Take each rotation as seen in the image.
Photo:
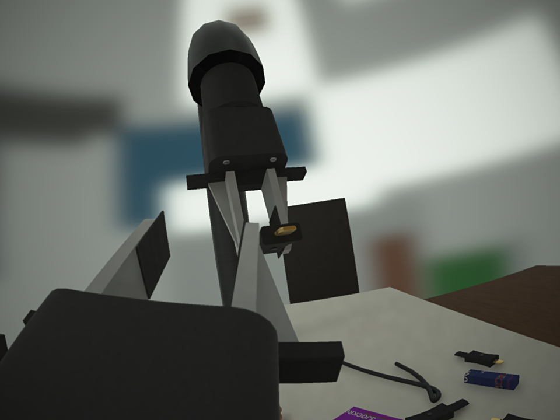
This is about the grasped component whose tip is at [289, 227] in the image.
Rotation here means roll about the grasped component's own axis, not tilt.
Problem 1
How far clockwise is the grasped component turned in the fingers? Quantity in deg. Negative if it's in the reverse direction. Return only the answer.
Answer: 0.2
